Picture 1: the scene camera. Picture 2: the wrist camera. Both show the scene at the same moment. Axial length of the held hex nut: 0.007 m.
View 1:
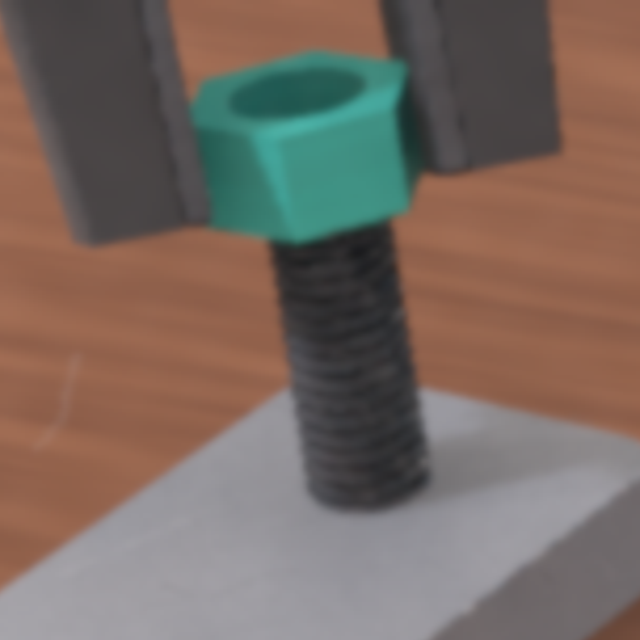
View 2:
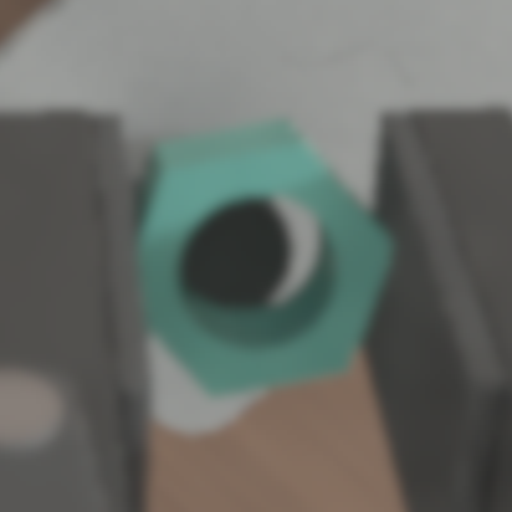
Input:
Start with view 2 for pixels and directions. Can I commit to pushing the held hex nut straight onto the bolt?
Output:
Not yet. Tilt the held hex nut's rear end 5° up in the image, pivoting on its leading end. Move the held hex nut 0.7 mm left and 1.0 mm down in the image. Then slide it straight on.
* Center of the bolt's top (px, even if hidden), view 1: x=325, y=200
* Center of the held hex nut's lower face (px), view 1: x=314, y=199
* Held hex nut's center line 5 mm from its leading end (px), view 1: x=301, y=121
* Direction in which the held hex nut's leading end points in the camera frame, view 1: [0.11, 0.87, 0.48]
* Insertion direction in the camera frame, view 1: [0.09, 0.83, 0.54]
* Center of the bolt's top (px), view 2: x=226, y=252
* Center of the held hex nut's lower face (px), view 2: x=241, y=237
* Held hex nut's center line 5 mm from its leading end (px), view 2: x=252, y=263
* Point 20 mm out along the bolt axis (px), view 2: x=276, y=338
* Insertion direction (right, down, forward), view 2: [0.02, -0.09, 1.00]
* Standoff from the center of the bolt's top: 0.7 mm
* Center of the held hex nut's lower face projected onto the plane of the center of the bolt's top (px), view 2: x=239, y=235
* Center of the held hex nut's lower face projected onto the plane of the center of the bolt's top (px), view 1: x=316, y=209
